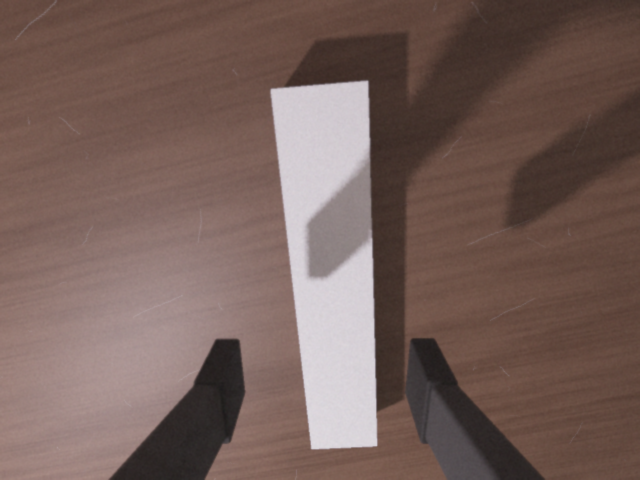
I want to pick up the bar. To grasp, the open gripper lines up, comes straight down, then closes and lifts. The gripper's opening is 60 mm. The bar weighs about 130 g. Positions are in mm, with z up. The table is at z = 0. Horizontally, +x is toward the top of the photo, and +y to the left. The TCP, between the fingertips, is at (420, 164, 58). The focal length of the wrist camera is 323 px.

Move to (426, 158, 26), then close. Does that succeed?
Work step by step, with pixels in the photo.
Open fingertips: (270, 305) and (403, 305)
Their height above the table: 26 mm
Way in: clear.
Between the pads: nothing. They close 5 mm short of it.
Answer: No

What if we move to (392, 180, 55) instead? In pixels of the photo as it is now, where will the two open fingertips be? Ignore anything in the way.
(209, 416) and (358, 416)
